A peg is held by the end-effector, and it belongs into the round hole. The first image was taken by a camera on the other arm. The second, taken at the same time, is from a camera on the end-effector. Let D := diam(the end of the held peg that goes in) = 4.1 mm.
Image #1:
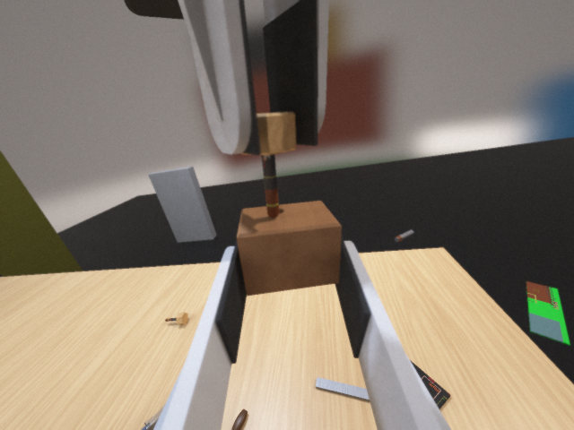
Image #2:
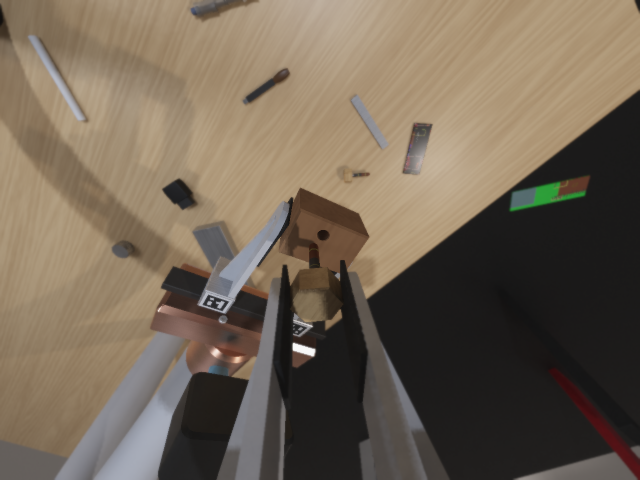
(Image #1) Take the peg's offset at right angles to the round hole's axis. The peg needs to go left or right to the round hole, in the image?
Right
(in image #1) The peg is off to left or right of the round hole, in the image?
Left
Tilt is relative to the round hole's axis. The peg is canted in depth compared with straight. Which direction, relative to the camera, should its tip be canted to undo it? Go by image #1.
Toward the camera
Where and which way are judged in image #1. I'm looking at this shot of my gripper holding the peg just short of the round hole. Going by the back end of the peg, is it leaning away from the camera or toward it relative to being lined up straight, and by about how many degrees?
Toward the camera, 2.7°
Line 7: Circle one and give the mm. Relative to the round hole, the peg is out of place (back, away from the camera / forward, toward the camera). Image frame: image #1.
Forward, toward the camera, 6 mm
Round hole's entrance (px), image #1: (277, 211)
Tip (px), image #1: (273, 217)
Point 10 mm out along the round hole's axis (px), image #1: (274, 185)
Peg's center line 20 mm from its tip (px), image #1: (268, 159)
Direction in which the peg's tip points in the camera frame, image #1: [0.05, 0.90, 0.44]
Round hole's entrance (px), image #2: (323, 235)
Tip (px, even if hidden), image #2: (313, 245)
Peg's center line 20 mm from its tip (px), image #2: (315, 278)
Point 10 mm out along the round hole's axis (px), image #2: (325, 249)
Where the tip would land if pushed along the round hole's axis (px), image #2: (313, 244)
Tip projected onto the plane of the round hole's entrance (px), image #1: (273, 217)
